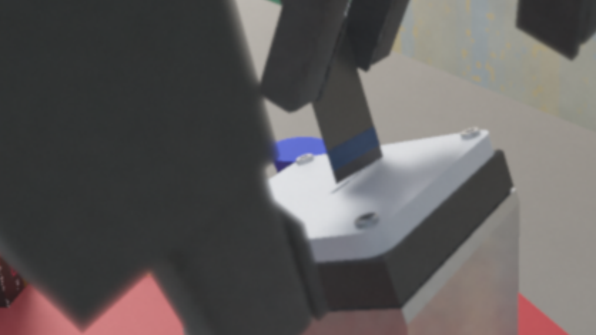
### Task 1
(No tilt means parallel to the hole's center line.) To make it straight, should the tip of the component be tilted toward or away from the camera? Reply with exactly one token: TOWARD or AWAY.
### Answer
AWAY

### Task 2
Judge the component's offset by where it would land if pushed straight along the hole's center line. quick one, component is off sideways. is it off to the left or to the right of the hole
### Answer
to the right

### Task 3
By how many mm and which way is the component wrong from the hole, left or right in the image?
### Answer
2 mm right

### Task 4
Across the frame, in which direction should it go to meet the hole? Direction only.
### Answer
left

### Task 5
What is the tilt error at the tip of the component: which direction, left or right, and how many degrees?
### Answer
Left, 2°

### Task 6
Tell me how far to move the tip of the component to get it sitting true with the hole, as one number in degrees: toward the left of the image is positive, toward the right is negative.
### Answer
-2°
